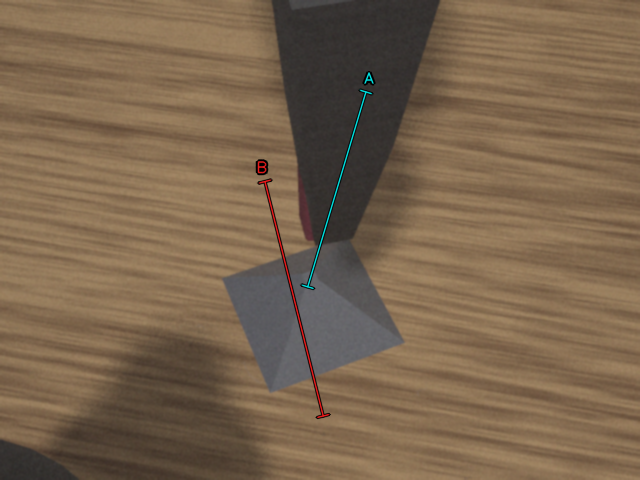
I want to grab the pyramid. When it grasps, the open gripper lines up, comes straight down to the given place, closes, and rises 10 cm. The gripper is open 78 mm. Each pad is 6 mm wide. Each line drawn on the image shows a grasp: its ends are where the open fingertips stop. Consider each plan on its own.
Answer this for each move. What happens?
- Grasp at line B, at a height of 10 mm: It slips out of the fingers as they lift.
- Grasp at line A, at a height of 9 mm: A finger hits the pyramid on the way in.
